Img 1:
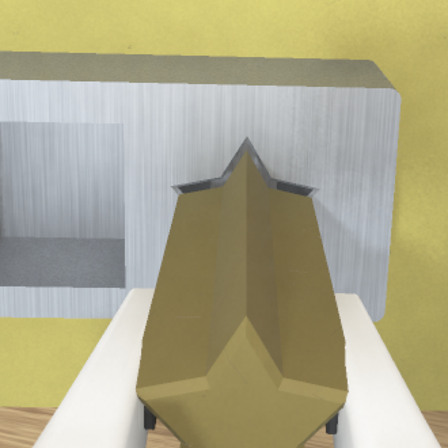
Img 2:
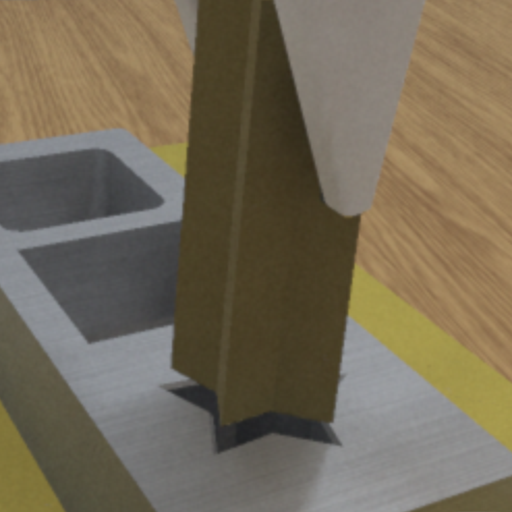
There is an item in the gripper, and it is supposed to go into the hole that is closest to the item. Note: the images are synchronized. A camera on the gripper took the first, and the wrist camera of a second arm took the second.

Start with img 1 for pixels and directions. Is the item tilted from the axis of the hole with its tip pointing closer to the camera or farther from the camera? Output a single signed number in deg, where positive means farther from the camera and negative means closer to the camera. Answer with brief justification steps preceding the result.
If it were straight, the item would be seen about 25° from end-on
It's seen about 23° from end-on
Its tail end leans 25 - 23 = 2° closer to the camera, so its tip points farther from the camera
So: 2

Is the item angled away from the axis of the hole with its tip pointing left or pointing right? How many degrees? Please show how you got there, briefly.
Tip at (244, 214)
50 mm back along its center line: (243, 330)
If it were straight, that would be at (246, 341)
The difference has a component of 2.6 px left
At about 5.82 px/mm, that's 2.6 / 5.82 = 0.4 mm
Its tail end leans asin(0.4 / 50) = 0° that way
So: 0 deg
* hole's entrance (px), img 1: (245, 210)
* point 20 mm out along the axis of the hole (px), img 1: (245, 250)
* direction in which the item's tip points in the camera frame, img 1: [-0.01, -0.18, 0.98]
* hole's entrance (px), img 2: (259, 398)
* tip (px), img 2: (260, 386)
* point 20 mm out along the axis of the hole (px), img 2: (267, 300)
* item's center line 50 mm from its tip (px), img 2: (288, 124)
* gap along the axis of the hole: 2.3 mm
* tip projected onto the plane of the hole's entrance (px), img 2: (259, 397)
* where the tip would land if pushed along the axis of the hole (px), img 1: (244, 210)
